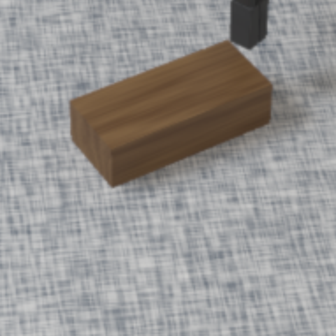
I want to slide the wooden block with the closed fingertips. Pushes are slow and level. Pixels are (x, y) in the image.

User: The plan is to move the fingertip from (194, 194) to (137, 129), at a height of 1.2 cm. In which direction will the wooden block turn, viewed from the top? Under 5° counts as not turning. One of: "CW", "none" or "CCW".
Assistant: CW
